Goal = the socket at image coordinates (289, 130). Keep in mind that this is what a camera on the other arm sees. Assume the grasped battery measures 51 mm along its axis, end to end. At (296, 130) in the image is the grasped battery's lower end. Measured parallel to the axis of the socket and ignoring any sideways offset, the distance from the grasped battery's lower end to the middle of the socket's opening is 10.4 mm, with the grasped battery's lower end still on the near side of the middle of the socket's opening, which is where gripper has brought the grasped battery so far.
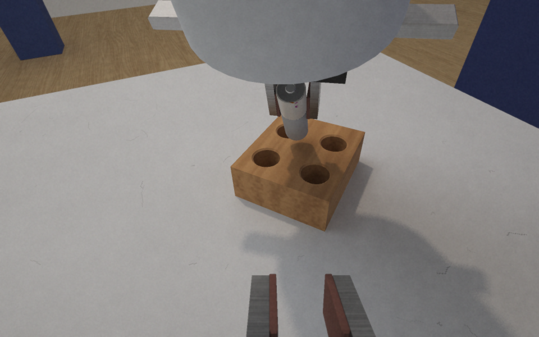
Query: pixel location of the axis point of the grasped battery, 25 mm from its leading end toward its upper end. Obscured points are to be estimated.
(294, 112)

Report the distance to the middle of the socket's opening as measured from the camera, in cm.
20.4 cm

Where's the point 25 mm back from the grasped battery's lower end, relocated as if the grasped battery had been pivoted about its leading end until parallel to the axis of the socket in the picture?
(297, 93)

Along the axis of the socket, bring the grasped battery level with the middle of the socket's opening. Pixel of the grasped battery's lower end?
(296, 143)

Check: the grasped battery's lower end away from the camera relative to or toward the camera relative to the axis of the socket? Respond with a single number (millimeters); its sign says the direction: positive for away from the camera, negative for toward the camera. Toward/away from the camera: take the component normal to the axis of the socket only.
-15

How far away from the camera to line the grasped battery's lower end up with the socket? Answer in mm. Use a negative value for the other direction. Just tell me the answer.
+15

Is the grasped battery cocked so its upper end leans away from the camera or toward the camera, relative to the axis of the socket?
toward

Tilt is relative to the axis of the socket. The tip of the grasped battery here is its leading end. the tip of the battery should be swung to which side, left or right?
left

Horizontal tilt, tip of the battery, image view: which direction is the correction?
Left
